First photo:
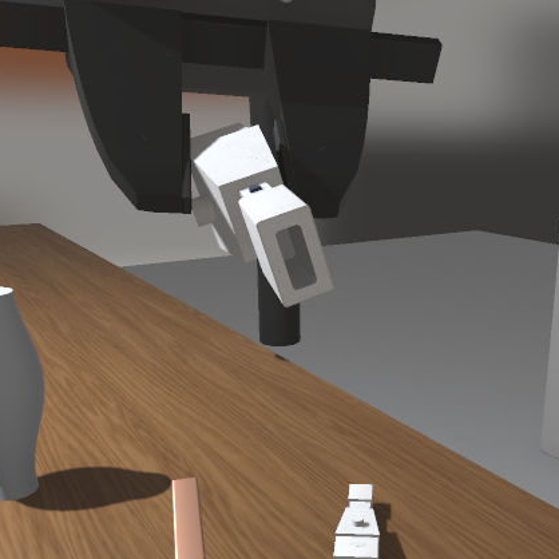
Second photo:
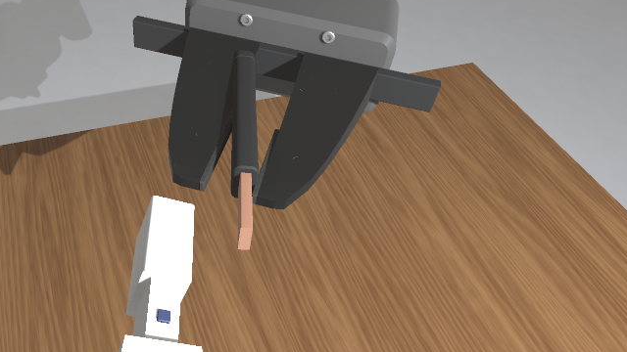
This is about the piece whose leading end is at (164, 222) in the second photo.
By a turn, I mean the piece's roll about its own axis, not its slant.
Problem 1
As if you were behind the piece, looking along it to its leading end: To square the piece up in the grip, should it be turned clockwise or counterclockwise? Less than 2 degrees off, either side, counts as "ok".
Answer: Counterclockwise
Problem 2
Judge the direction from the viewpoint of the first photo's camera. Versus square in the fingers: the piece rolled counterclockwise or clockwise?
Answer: Counterclockwise
